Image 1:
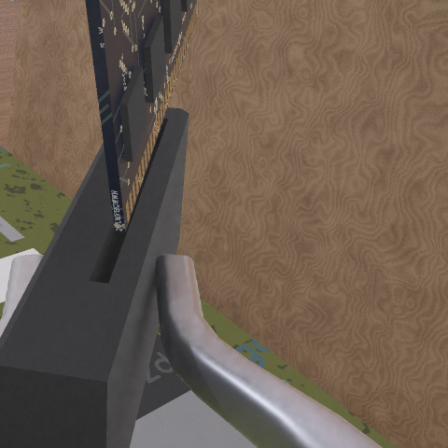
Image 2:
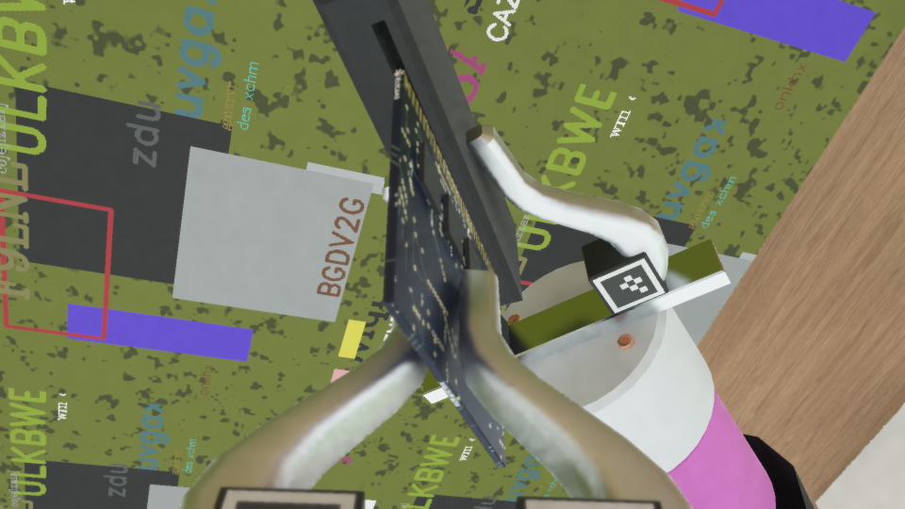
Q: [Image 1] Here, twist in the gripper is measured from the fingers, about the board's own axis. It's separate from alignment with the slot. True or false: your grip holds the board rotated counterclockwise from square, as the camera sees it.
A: True
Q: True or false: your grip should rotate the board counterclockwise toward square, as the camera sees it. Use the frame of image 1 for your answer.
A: False
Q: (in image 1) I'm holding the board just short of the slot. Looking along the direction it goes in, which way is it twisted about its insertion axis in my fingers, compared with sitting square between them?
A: Counterclockwise
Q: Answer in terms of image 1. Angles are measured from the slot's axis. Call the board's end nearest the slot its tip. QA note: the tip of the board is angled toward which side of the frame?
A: Right
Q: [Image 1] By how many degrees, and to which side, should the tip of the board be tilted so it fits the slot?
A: 5° to the left
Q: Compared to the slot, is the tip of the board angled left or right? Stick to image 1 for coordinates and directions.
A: Right.
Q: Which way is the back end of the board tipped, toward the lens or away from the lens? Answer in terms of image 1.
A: Toward the lens
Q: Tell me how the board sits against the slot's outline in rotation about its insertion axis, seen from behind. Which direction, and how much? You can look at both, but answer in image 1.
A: Clockwise, 3 degrees
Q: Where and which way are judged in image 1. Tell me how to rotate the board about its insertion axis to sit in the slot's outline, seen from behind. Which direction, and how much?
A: Counterclockwise, 3 degrees
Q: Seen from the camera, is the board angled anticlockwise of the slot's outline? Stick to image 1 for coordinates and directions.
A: No
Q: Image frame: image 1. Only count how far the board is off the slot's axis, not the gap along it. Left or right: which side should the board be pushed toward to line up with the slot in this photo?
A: left
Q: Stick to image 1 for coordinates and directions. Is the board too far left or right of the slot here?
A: right
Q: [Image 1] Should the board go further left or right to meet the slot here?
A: left
